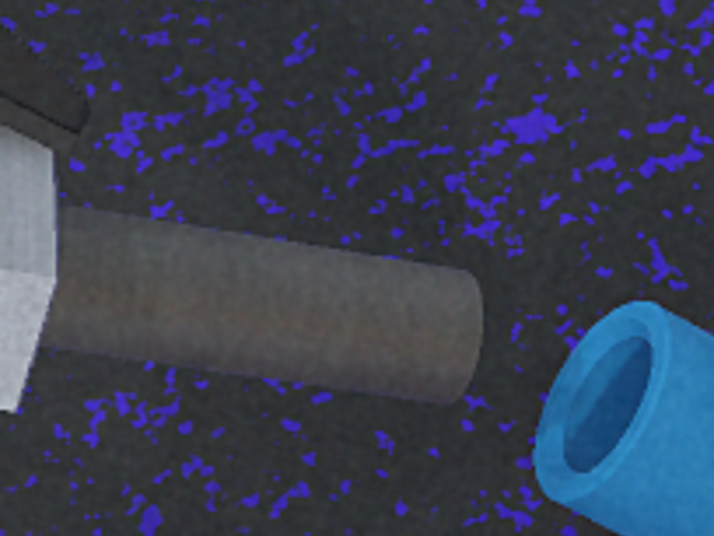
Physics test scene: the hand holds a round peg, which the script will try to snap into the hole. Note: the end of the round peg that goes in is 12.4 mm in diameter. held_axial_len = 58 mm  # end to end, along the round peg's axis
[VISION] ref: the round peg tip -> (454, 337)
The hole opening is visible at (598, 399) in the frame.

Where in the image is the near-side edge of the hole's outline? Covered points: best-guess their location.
(628, 415)
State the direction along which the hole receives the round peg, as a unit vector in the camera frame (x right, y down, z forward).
[0.77, 0.37, 0.52]
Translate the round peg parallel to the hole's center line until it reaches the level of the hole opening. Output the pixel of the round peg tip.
(576, 402)
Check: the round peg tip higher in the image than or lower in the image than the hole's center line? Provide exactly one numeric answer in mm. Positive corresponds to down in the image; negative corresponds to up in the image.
1
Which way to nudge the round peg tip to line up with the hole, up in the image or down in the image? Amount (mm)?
1 mm up
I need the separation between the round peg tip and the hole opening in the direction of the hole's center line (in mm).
14
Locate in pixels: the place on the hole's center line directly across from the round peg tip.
(475, 333)
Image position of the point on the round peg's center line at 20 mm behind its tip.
(249, 305)
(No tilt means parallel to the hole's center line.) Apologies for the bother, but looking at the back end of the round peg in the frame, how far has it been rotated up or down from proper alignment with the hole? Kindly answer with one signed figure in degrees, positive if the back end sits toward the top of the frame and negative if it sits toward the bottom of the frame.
-18°
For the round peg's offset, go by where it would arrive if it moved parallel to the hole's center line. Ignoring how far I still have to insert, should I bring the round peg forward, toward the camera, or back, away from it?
I should bring it forward.
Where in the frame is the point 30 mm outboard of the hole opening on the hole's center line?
(330, 255)
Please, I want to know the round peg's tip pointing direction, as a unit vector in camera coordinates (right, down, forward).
[0.87, 0.08, 0.48]
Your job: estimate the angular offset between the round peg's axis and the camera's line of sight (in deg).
67
